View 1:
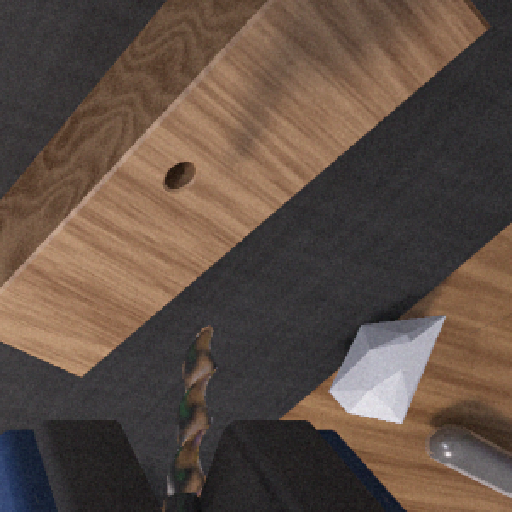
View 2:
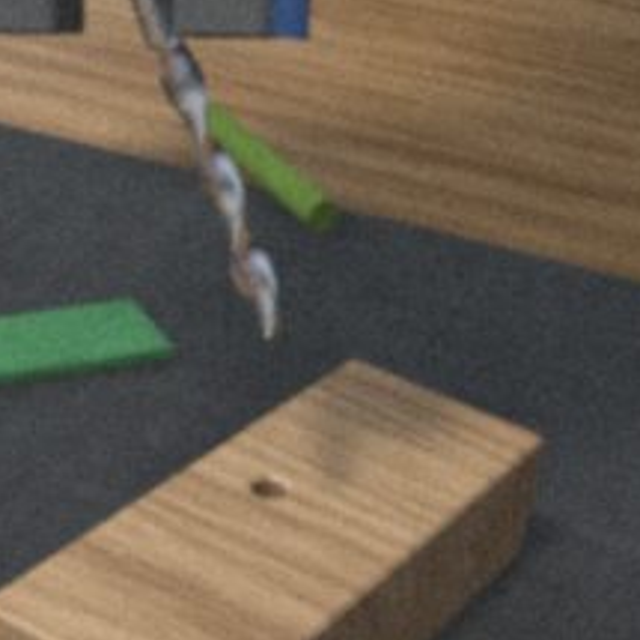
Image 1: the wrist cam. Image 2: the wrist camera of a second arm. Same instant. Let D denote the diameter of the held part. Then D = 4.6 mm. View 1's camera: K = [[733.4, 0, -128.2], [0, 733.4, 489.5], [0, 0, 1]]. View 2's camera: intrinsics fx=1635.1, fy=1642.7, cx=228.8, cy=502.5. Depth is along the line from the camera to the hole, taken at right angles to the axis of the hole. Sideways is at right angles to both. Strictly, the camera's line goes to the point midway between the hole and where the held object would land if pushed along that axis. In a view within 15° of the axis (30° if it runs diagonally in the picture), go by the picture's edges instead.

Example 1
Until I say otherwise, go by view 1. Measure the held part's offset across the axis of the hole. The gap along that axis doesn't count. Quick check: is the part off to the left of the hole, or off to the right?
It's off to the left.

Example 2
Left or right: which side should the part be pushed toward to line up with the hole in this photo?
right

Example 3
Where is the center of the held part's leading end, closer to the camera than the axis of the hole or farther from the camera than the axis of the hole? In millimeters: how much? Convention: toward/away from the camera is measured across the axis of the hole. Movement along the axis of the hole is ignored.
Farther, 6 mm

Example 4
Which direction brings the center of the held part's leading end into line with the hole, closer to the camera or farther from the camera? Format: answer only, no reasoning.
Closer

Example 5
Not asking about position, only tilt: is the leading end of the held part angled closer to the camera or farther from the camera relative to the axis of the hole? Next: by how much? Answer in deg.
Farther, 20 degrees

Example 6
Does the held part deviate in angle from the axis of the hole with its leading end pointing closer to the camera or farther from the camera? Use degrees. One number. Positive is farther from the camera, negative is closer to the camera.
20

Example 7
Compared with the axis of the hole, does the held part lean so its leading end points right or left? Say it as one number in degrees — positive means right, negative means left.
16

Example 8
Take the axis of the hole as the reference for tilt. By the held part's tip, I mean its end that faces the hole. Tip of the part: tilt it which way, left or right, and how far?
16° to the left

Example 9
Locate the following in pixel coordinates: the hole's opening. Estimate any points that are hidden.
[180, 177]

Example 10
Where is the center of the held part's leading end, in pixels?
[203, 337]

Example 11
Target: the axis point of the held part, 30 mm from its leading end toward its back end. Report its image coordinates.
[186, 480]

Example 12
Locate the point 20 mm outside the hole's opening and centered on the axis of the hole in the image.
[225, 257]

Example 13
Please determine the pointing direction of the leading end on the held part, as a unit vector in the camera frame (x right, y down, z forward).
[0.34, -0.73, 0.60]

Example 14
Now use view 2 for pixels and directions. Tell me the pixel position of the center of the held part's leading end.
[271, 329]

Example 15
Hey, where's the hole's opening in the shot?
[269, 487]

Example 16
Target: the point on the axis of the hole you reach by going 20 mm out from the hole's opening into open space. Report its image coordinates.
[287, 349]

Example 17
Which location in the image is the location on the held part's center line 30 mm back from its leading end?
[181, 77]

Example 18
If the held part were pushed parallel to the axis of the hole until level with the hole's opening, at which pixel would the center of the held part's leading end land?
[247, 525]

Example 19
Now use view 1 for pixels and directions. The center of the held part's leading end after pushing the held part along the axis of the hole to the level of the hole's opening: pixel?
[148, 226]

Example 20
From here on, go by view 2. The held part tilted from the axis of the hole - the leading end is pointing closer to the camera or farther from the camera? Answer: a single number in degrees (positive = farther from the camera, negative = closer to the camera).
-5

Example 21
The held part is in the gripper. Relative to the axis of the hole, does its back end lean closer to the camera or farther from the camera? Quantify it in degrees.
Farther, 5 degrees
